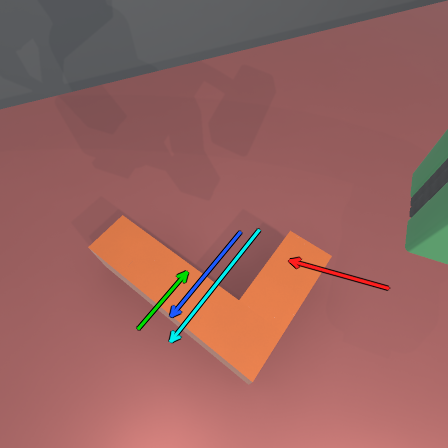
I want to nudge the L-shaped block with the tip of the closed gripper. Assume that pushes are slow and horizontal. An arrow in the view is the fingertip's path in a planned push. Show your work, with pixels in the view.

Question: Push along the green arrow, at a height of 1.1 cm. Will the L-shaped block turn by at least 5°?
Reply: Center of mass: [213, 292]
Path: [138, 328] to [186, 272]
Looking along the push, its line passes 2.4 cm left of the center of mass.
Pushing on the left turns it clockwise.
Answer: Yes.
